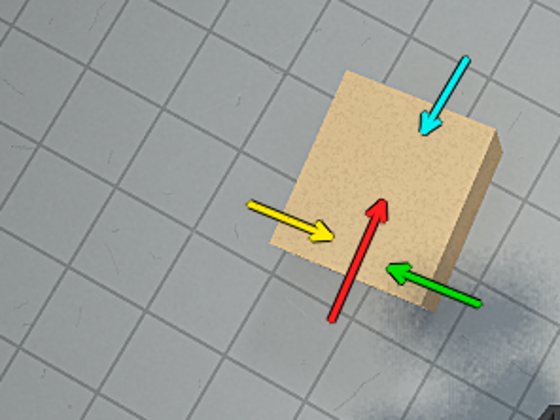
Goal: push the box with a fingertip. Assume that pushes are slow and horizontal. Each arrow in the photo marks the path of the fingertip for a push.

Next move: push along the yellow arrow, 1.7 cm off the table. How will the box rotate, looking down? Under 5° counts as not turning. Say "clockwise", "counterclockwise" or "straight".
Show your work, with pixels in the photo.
The push goes from (250, 204) to (329, 236).
In the photo, it goes mostly right.
The center of mass is at (392, 195).
The push's line passes below the center of mass.
Pushing right, below the center of mass, turns it counterclockwise.
Answer: counterclockwise
